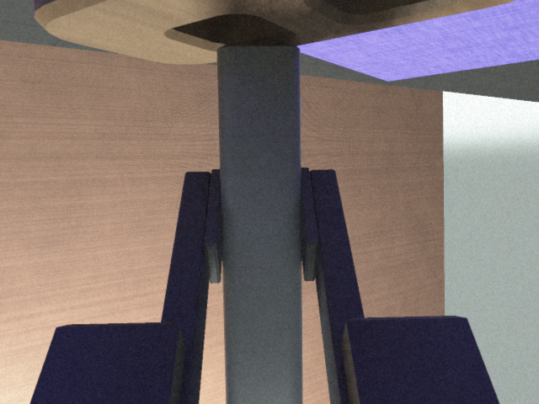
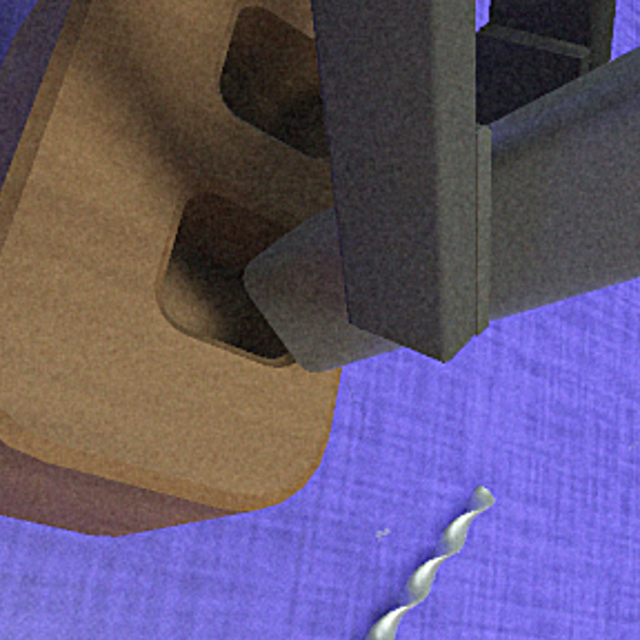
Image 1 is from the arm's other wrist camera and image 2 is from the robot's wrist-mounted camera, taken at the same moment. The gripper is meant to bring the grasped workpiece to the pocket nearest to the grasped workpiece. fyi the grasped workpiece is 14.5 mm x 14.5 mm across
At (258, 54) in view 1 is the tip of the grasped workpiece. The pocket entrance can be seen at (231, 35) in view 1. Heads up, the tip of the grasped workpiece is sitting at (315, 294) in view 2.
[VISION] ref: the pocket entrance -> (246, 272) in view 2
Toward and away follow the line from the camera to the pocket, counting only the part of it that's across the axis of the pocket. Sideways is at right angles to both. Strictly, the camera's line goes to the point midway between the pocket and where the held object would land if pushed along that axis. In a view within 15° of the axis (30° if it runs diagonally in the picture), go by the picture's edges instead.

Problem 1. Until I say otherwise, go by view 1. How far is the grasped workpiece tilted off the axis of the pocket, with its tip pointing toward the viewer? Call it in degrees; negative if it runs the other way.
1.9

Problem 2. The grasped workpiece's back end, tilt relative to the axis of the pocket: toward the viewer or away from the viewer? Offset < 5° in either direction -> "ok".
ok

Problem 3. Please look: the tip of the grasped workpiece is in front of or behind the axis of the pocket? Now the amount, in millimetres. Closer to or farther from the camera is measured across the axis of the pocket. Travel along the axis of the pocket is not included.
Behind, 6.2 mm

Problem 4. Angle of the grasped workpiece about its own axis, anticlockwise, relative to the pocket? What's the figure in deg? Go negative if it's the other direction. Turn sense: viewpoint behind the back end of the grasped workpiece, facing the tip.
-34.4

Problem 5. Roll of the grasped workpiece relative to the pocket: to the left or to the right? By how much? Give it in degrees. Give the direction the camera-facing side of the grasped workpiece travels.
Right, 34.4°

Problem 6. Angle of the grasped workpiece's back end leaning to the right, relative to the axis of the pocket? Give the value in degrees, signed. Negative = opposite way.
-1.0

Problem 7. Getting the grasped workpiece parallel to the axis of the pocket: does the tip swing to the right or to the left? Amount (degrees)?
Left, 1.0°

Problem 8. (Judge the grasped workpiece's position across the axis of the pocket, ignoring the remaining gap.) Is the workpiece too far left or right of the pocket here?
right

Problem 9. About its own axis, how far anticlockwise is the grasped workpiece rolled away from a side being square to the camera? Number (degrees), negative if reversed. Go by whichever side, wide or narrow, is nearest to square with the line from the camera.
0.0
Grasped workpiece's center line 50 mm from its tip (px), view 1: (262, 317)
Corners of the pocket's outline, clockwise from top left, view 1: (162, 33), (240, 13), (296, 37), (223, 52)
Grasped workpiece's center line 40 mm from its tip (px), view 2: (585, 183)
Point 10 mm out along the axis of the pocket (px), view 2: (295, 245)
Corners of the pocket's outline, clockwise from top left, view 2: (196, 176), (321, 239), (295, 365), (158, 312)
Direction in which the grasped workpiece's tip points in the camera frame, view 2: [-0.68, 0.18, 0.71]
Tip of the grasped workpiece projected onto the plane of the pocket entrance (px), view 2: (307, 298)
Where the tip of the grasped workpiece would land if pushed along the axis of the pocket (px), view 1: (258, 44)

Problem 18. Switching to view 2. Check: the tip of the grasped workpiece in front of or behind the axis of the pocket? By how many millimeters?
Behind, 5.5 mm

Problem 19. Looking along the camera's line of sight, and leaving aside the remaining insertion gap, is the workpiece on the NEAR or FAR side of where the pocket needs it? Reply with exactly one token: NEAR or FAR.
FAR
